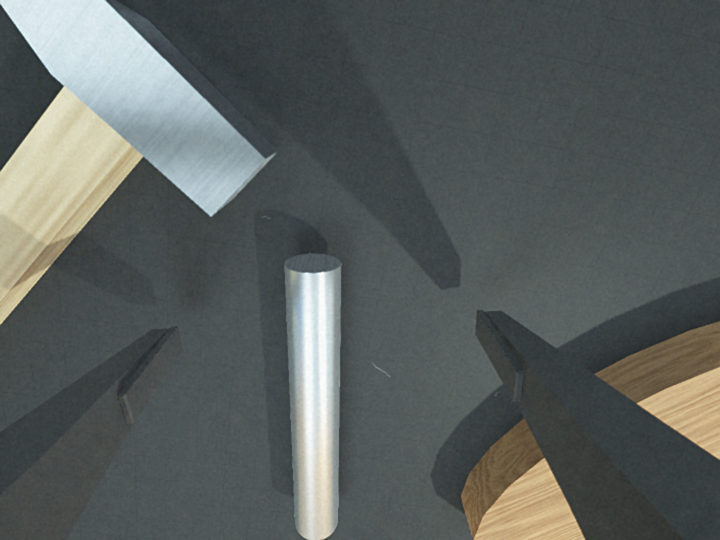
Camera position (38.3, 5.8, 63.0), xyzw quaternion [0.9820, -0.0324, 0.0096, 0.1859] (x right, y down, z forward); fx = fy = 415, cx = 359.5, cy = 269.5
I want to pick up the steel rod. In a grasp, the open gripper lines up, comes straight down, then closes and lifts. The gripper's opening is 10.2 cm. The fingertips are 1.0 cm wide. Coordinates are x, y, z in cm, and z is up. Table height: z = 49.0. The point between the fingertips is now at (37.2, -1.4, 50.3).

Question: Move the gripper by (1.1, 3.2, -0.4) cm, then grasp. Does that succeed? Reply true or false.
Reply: false

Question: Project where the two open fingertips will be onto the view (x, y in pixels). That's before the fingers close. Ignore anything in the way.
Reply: (198, 243) and (509, 227)

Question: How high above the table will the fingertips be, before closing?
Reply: 0.9 cm

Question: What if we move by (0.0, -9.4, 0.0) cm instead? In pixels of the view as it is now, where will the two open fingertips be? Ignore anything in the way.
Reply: (228, 529) and (466, 515)
